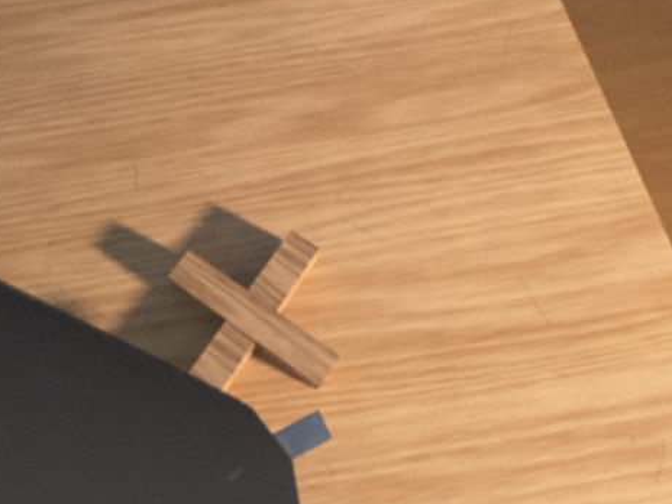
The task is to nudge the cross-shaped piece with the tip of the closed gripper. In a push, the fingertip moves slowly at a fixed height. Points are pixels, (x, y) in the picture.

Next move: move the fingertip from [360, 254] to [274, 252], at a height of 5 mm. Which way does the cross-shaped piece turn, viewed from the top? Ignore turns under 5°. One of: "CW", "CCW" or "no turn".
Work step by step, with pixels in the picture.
In the picture, it goes mostly left.
The center of mass is at [252, 319].
The push's line passes above the center of mass.
Pushing left, above the center of mass, turns it counterclockwise.
Answer: CCW
